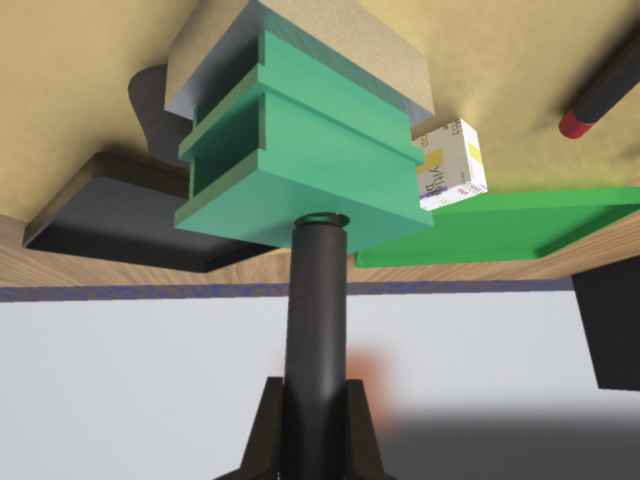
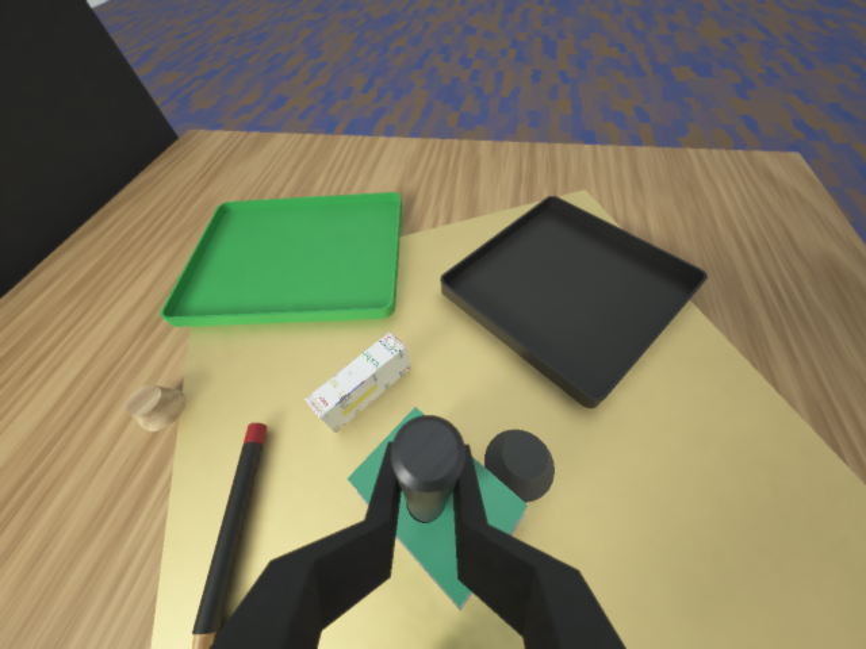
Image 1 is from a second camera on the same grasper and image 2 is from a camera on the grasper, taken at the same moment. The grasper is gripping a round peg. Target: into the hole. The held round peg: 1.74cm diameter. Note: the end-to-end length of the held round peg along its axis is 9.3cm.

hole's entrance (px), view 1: (322, 222)
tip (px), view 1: (319, 228)
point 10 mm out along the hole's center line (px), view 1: (323, 252)
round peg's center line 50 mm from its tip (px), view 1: (314, 397)
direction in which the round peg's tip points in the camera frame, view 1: [0.03, -0.95, 0.30]
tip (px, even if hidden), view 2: (426, 500)
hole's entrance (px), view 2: (425, 500)
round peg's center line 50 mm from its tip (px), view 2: (427, 481)
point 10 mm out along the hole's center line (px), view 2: (423, 497)
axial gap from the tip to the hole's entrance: 1.8 mm
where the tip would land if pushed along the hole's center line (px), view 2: (427, 500)
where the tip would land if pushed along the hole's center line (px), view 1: (319, 222)
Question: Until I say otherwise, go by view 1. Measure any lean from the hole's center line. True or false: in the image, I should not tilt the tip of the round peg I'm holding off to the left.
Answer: False
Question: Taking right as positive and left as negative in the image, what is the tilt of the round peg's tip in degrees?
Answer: 5°
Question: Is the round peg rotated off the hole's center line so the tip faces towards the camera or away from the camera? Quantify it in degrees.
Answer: 0°
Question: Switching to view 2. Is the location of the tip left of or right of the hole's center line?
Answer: right
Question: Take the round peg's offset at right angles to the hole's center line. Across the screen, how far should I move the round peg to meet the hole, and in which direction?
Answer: 0.8 mm to the left
